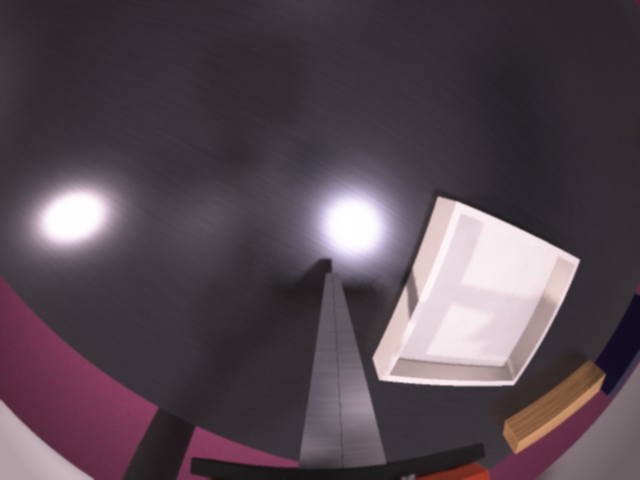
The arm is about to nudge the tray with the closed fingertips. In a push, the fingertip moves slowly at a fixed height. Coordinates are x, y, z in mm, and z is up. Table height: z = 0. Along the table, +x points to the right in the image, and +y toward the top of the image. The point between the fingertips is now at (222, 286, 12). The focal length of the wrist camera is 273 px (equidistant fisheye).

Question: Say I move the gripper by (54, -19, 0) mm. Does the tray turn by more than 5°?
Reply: No
